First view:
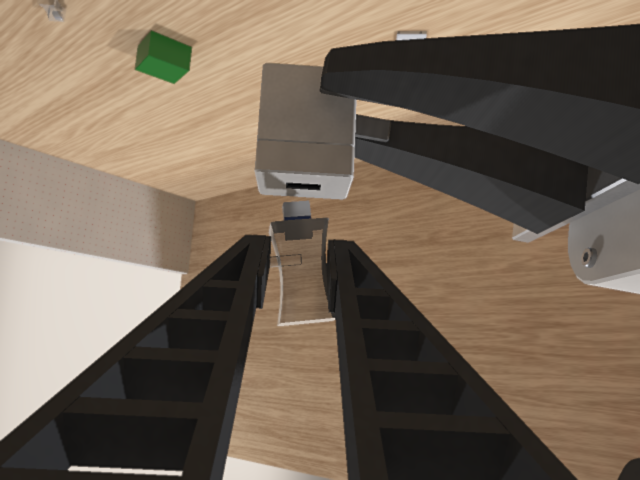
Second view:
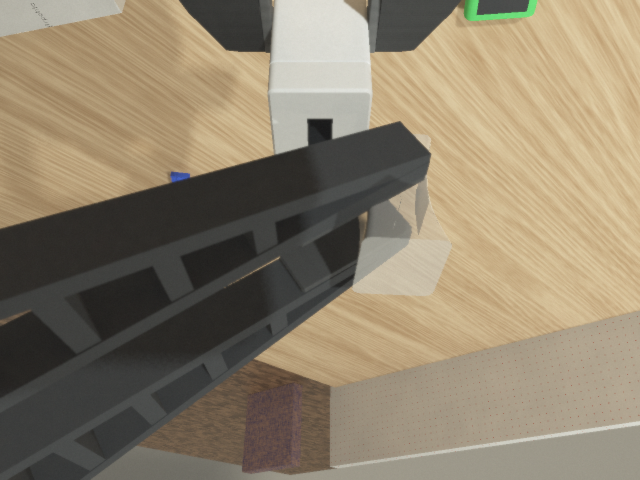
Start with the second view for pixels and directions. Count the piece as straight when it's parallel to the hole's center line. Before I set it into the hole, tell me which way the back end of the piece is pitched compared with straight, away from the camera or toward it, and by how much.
Toward the camera by 9°

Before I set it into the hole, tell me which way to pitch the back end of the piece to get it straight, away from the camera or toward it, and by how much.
Away from the camera by 9°

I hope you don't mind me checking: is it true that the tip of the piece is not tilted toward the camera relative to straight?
Yes

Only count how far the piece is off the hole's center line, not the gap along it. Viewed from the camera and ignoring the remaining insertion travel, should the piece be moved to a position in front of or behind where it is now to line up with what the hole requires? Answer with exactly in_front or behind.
in_front

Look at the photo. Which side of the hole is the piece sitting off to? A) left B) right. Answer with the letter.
B

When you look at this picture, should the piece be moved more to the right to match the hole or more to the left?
left

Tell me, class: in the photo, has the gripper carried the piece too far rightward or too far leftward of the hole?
It has carried it too far rightward.

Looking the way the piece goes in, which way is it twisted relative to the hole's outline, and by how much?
Clockwise, 5°

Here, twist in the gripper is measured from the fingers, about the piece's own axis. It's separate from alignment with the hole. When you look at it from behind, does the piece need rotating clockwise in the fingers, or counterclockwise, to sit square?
counterclockwise

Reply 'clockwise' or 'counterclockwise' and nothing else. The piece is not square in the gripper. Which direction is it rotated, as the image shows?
clockwise

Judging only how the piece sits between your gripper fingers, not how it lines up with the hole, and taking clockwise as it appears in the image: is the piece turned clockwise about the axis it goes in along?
Yes
